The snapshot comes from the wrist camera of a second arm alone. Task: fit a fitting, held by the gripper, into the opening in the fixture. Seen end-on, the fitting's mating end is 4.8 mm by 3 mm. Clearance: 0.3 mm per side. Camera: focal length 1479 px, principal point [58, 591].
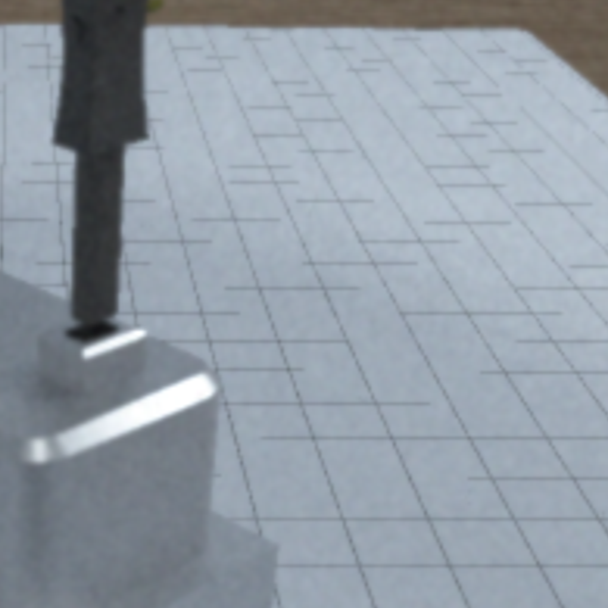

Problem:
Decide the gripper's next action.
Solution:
It's lined up and straight, so push it straight in.
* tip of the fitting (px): [94, 315]
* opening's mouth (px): [91, 331]
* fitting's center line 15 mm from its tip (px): [100, 150]
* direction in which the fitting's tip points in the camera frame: [-0.02, 0.84, 0.54]
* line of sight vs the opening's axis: 66 degrees
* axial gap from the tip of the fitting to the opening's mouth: 2 mm
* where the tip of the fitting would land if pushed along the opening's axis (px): [93, 331]
